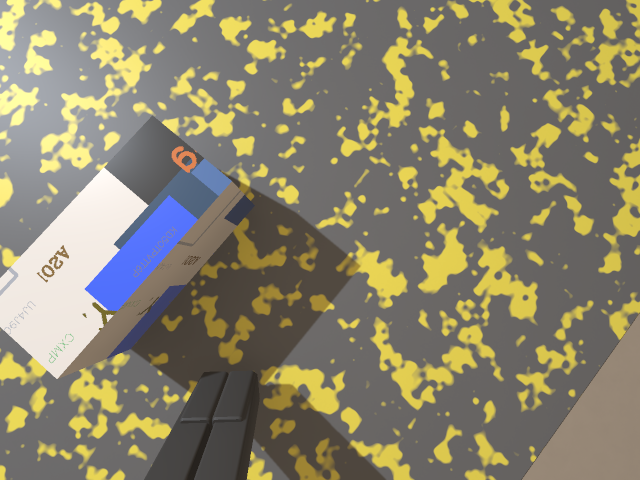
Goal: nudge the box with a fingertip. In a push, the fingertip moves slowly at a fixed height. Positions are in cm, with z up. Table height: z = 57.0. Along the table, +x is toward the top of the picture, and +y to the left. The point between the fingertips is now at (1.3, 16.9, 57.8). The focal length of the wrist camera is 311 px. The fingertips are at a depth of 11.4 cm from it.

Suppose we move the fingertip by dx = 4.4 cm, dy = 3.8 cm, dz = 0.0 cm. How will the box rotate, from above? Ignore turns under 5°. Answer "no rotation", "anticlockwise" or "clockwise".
clockwise

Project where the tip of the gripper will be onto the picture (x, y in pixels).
(132, 266)

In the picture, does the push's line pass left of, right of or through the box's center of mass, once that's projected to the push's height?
Left of it

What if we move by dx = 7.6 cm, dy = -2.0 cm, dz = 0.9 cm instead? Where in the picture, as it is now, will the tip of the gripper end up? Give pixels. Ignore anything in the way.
(285, 179)
